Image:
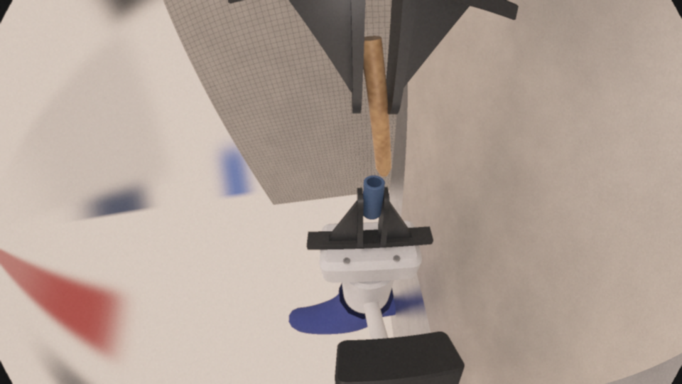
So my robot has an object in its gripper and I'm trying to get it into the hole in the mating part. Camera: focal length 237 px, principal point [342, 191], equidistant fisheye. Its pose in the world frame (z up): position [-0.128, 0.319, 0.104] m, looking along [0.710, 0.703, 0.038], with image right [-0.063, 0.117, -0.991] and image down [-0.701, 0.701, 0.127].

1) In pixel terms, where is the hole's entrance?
[374, 181]
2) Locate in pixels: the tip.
[384, 173]
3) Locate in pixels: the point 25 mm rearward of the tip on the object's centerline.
[380, 130]
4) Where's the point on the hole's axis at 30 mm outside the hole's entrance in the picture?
[377, 133]
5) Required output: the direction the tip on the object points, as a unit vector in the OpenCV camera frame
[0.18, 0.64, 0.75]
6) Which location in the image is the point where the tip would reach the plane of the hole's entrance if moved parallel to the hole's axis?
[381, 192]
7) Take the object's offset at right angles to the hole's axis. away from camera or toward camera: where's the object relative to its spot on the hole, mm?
toward camera, 7.4 mm
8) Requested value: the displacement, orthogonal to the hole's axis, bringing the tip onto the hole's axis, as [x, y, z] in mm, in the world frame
[8.3, -0.2, 2.6]
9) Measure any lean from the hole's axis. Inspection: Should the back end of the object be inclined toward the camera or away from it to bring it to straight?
The back end should be inclined 6° away from the camera.
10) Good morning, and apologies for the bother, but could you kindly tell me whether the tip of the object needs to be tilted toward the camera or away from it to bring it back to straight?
Toward
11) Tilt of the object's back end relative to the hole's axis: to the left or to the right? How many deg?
7° left
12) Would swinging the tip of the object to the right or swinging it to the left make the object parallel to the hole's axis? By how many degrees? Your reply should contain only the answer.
7° left
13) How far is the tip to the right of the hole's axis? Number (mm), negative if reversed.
4.5
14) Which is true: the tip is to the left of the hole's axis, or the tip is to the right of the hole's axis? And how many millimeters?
4.5 mm right
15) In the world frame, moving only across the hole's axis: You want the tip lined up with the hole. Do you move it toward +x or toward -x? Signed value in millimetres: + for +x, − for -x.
8.3
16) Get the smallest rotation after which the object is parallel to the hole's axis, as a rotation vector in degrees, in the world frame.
[9, 0, 4]
